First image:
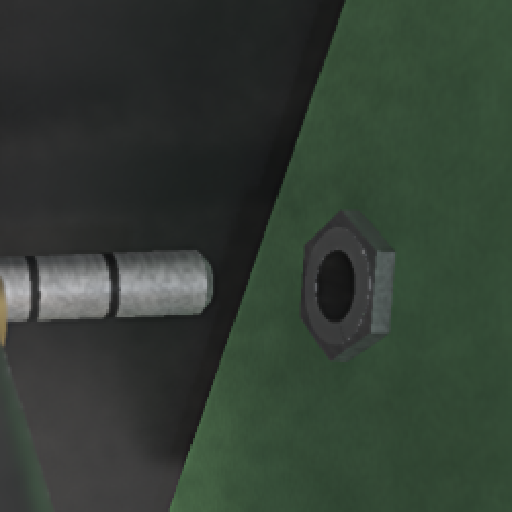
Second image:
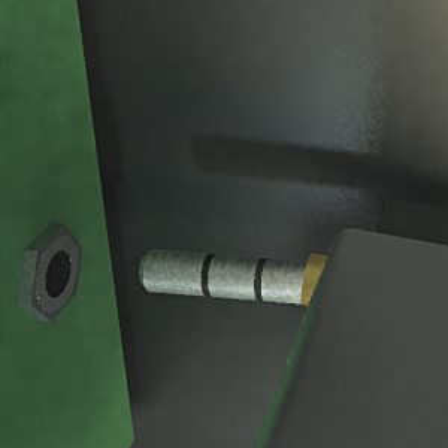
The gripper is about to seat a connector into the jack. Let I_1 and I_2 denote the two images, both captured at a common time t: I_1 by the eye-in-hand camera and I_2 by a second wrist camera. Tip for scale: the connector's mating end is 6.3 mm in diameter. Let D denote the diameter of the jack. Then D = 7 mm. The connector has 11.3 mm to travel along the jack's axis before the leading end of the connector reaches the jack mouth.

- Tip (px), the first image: [205, 281]
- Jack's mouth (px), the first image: [335, 286]
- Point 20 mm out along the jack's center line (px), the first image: [126, 278]
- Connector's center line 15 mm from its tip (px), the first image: [49, 287]
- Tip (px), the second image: [145, 269]
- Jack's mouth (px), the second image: [58, 273]
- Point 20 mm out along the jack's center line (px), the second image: [201, 297]
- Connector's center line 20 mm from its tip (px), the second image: [283, 281]
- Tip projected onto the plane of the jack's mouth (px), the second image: [64, 256]
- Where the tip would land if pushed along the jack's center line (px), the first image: [320, 285]
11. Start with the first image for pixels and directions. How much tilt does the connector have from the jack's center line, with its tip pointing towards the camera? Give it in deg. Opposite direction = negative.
4
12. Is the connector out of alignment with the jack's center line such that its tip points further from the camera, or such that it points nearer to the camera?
Nearer
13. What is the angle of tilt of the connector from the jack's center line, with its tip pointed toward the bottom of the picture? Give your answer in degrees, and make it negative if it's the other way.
-4
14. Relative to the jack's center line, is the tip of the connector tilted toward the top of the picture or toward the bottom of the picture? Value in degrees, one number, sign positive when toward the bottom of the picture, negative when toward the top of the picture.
-4
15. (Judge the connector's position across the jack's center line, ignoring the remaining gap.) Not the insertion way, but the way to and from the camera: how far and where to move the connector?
2.8 mm closer to the camera
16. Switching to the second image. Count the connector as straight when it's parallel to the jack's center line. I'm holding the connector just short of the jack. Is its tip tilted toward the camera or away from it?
Away from the camera.
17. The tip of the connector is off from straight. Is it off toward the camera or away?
away
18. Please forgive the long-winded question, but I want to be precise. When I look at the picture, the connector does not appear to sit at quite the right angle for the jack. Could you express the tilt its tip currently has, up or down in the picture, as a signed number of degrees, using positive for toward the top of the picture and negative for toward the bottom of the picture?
-5°
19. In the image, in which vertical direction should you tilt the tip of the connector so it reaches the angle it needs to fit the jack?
Up
